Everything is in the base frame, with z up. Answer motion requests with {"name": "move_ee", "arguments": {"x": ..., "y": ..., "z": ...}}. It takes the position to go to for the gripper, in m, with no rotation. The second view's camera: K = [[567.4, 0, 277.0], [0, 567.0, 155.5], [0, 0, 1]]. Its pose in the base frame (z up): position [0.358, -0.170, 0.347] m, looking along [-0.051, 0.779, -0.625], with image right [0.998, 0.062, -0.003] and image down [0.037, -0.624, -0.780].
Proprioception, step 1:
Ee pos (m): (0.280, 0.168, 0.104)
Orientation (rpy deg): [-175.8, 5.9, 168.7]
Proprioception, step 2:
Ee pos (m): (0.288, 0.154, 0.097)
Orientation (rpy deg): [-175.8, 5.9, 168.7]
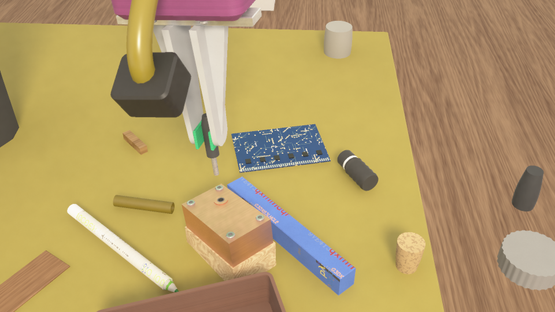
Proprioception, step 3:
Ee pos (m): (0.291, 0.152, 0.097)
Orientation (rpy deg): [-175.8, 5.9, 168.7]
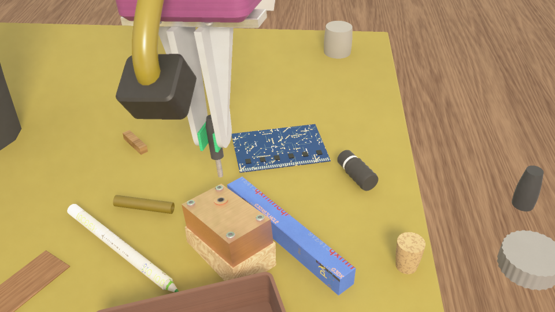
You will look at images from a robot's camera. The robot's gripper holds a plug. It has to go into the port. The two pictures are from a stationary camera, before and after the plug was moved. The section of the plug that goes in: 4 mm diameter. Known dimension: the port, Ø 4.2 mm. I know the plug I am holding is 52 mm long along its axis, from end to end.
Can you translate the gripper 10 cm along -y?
{"name": "move_ee", "arguments": {"x": 0.291, "y": 0.052, "z": 0.097}}
